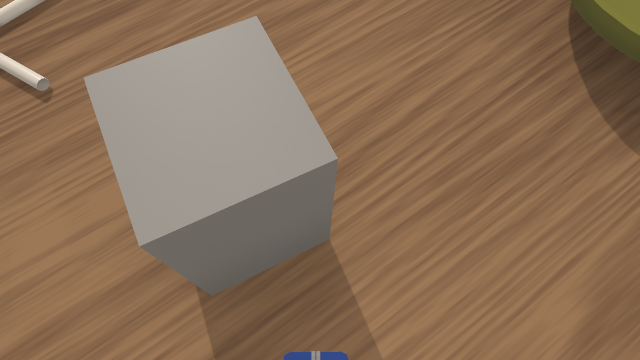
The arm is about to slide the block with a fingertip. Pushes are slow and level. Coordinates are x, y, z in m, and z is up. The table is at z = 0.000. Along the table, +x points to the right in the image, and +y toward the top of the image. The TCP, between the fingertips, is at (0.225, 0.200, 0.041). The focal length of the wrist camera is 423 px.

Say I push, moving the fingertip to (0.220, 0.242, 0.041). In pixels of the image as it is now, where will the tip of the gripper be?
(295, 179)

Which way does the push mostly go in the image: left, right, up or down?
up

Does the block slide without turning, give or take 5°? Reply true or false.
false

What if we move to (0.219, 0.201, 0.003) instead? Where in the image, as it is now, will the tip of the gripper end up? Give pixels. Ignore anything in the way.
(295, 358)
